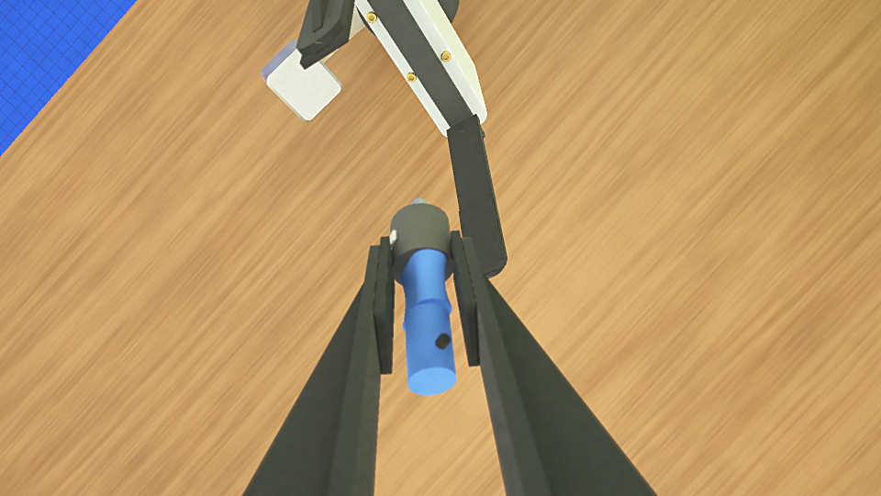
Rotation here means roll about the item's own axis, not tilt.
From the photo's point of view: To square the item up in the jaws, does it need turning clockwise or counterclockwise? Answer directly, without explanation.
counterclockwise
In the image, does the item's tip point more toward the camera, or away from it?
away
